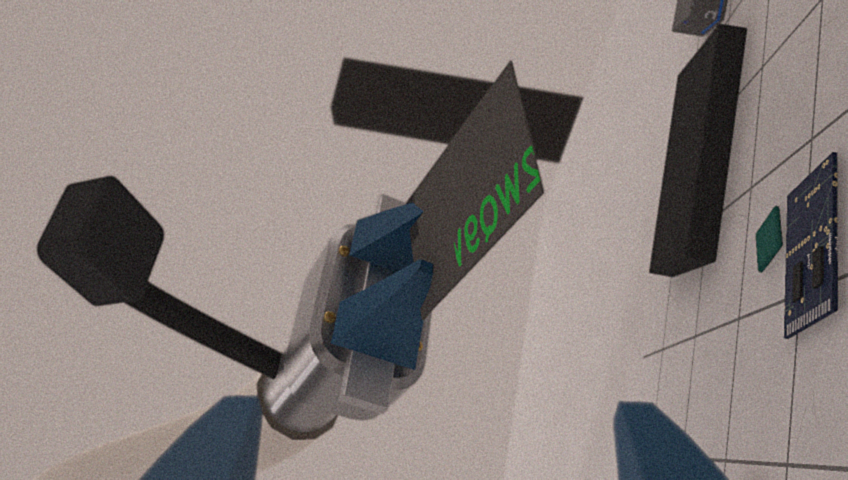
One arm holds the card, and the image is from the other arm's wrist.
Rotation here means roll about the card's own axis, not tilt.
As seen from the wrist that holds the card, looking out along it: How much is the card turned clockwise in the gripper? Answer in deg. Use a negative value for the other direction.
15
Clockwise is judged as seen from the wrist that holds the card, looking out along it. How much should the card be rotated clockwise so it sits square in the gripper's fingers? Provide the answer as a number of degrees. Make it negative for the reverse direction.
-15
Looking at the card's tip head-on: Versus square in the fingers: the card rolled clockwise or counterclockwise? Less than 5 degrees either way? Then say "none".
Counterclockwise
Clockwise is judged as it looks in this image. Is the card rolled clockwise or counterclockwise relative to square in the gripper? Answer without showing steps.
Counterclockwise
